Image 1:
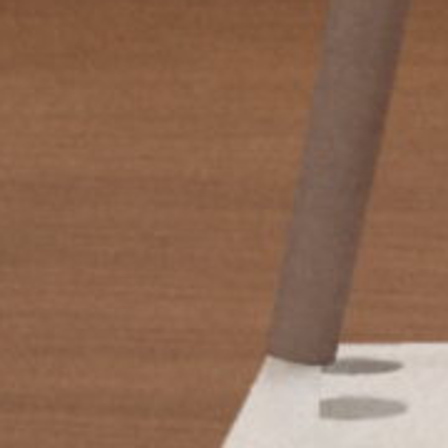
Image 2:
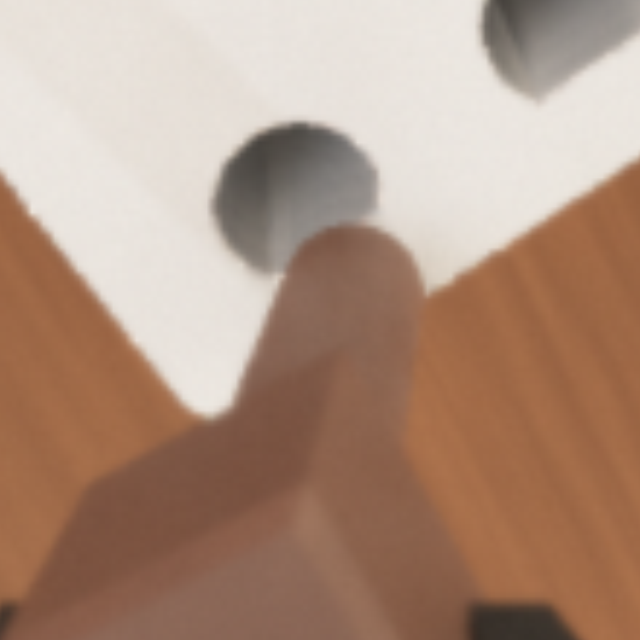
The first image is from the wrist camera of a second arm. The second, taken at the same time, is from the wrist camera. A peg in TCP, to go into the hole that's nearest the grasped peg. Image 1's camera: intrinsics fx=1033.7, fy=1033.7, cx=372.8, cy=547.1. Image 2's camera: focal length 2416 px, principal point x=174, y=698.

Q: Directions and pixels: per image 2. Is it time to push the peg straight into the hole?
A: No. Swing the peg's rear end 5 degrees to the right and 12 degrees away from the viewer, pivoting on its leading end. Roll it 5 degrees anticlockwise, as seen from its rear end. Shift the peg 3 mm to the left and 6 mm toward the viewer. Then push it straight in.
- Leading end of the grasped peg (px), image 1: x=293, y=355
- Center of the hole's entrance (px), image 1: x=354, y=365
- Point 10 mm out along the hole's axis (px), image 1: x=353, y=271
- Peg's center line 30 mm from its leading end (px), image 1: x=351, y=60
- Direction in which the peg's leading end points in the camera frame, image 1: [-0.22, 0.91, 0.35]
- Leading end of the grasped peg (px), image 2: x=352, y=294
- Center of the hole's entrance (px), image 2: x=297, y=205
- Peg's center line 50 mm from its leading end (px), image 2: x=290, y=523
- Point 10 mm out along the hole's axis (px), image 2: x=305, y=264
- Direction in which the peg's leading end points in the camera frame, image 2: [0.12, -0.36, 0.92]
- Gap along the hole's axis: 1 mm
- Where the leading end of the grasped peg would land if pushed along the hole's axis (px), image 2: x=351, y=287
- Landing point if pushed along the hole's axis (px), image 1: x=294, y=365

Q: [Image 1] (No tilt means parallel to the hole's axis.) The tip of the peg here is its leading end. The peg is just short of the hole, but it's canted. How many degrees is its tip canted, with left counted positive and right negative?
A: +13°

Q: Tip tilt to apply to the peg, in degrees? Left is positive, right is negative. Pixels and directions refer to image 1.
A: -13°
